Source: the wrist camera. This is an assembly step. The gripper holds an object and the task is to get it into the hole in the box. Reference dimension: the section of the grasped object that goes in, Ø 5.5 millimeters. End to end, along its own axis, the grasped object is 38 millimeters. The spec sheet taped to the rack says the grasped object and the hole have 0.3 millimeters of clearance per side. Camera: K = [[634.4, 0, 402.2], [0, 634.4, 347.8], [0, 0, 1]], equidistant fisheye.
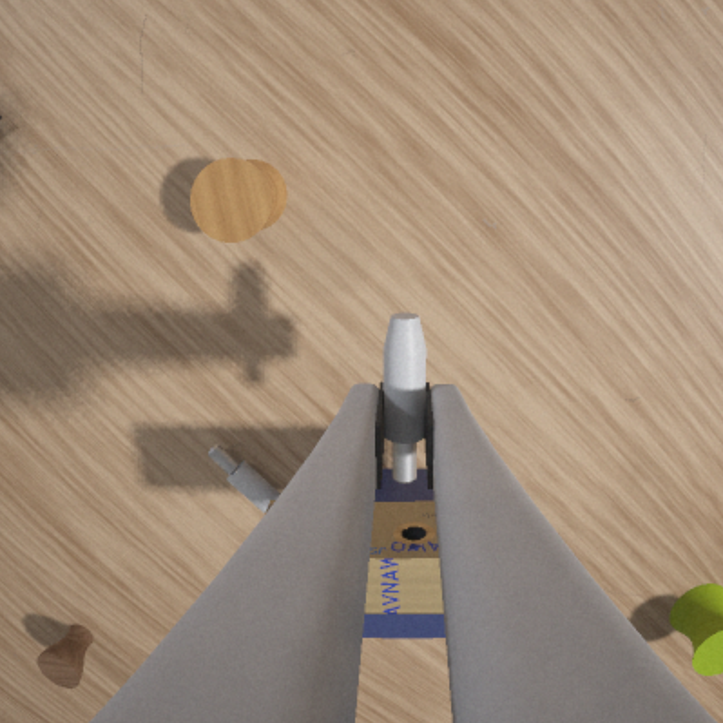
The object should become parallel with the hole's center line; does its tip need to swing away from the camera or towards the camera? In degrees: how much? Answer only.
0°

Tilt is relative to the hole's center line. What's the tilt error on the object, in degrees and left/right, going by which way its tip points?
2° left

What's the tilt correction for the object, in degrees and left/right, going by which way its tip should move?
2° right

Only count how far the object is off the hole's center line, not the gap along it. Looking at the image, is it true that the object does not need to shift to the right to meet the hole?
No

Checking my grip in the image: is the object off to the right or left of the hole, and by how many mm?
Left, 1.8 mm

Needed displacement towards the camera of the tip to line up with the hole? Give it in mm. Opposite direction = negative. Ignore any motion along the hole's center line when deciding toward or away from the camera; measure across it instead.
1.5

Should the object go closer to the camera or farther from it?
Closer

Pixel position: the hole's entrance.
(414, 533)

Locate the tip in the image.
(404, 479)

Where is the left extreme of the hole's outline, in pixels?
(400, 533)

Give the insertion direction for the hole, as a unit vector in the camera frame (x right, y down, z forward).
[0.03, 0.96, 0.29]

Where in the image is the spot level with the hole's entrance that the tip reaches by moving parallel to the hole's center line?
(406, 530)

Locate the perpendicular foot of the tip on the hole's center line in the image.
(412, 482)
